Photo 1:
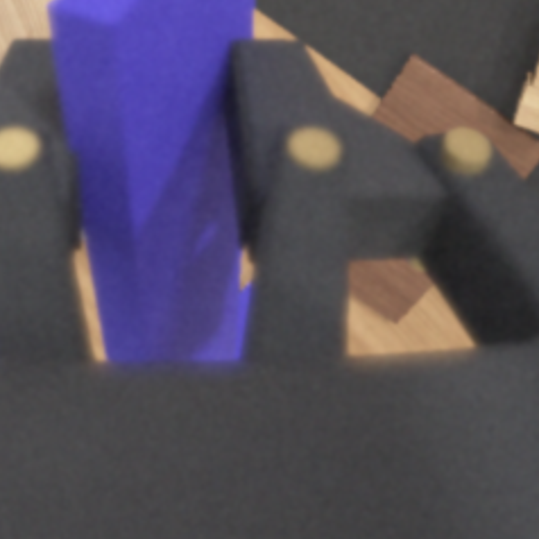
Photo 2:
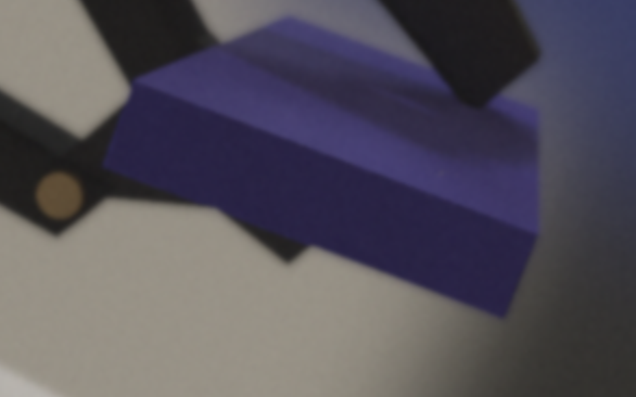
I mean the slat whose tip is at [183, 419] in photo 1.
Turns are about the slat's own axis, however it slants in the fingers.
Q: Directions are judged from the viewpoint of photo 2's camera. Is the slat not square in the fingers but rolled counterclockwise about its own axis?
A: Yes
